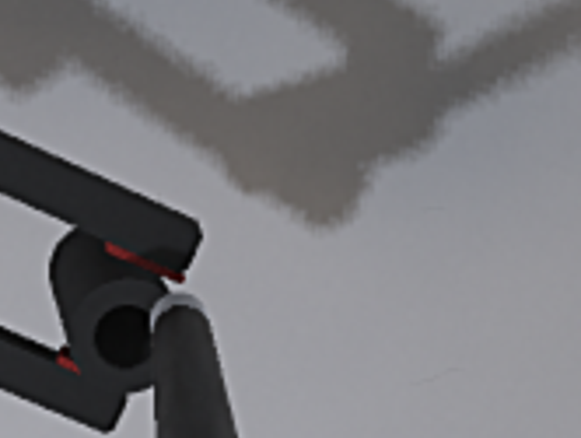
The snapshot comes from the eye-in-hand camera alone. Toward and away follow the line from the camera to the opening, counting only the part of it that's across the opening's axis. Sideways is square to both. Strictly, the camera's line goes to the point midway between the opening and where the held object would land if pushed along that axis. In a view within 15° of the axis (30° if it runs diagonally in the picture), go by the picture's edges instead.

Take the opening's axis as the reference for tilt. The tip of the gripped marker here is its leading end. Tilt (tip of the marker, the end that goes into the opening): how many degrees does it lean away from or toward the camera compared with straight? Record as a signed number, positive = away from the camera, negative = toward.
8.1°

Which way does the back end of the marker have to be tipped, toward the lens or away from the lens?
Away from the lens

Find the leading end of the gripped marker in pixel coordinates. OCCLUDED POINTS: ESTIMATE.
(179, 320)

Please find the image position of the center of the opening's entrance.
(127, 337)

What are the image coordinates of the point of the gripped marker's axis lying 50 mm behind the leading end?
(187, 379)

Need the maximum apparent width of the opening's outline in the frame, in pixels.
65 px

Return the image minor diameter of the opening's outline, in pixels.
62 px

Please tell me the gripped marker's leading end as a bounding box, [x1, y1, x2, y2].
[155, 296, 203, 344]

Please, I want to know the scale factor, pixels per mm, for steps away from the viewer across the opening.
4.9

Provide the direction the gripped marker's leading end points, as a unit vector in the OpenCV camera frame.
[0.00, -0.35, 0.94]

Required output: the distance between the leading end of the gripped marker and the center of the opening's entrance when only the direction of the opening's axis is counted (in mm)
3 mm

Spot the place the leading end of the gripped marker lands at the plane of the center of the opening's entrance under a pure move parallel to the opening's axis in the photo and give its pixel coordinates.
(176, 316)
